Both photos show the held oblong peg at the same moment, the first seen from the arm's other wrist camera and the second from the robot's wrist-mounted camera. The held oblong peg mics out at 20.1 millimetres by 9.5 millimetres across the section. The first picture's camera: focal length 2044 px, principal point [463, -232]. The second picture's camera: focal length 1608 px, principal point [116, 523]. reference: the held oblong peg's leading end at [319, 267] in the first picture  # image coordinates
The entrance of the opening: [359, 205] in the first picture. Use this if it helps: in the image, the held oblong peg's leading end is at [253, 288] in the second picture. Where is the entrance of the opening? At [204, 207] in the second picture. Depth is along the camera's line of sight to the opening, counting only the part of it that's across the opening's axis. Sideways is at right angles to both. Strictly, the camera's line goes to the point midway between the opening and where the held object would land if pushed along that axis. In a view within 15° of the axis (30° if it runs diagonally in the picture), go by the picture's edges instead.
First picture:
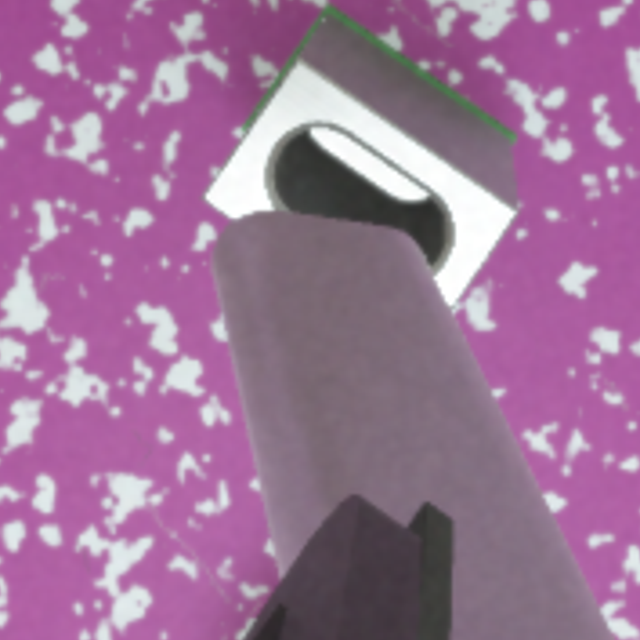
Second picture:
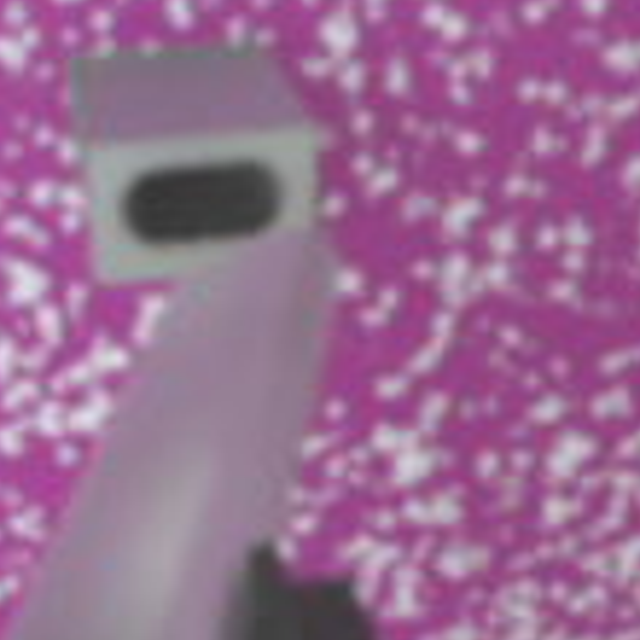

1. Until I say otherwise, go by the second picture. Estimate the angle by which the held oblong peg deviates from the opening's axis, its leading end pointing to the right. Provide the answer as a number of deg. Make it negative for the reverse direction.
14
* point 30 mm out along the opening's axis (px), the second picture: [233, 289]
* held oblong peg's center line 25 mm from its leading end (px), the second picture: [221, 379]
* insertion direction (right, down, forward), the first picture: [0.00, 0.02, 1.00]
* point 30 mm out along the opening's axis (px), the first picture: [342, 269]
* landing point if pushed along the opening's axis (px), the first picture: [341, 199]
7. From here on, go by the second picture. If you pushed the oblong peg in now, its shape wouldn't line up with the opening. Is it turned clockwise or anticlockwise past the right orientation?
It's turned anticlockwise past it.
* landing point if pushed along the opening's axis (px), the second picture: [219, 201]
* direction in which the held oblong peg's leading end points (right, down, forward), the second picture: [0.20, -0.48, 0.86]
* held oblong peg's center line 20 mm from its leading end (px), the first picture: [352, 359]
